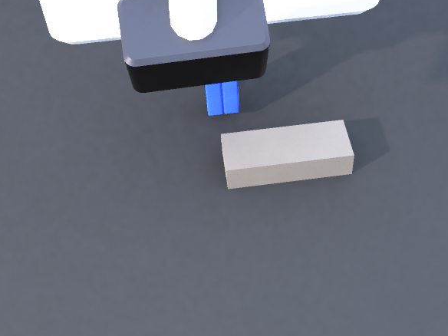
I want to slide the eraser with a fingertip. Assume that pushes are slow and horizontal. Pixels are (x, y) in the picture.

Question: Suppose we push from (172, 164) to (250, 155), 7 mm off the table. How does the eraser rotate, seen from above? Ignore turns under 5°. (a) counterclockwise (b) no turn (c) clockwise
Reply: b
